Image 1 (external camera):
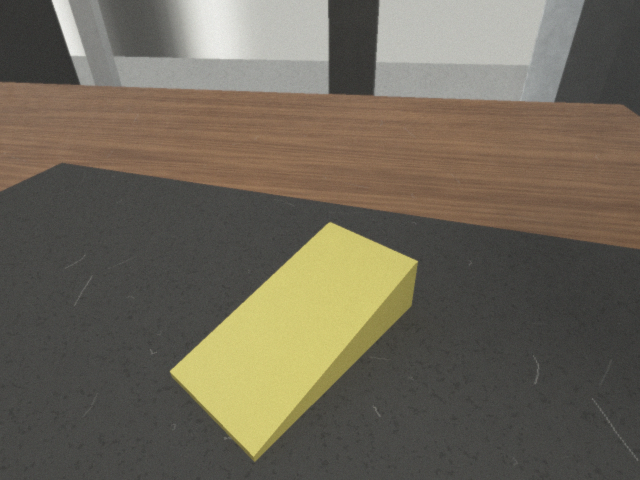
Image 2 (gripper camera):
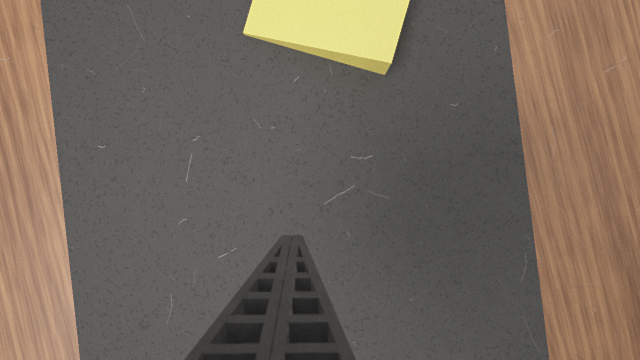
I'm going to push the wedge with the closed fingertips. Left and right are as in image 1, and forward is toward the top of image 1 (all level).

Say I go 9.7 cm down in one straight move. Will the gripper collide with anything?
No.
